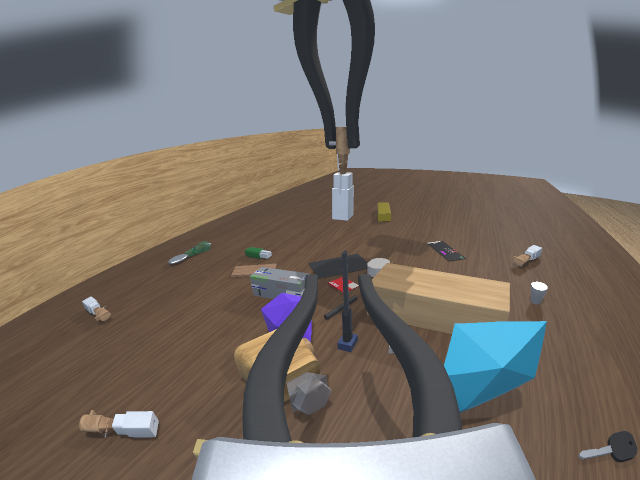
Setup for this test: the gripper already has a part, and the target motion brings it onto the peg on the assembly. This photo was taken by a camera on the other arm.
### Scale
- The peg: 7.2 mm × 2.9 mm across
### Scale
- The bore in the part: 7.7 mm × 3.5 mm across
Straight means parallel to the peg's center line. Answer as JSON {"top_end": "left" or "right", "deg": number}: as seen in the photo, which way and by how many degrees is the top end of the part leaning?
{"top_end": "right", "deg": 3}
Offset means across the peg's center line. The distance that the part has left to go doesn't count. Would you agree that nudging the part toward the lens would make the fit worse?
No
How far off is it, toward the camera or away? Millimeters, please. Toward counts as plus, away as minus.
-4.8 mm
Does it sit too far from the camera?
Yes.
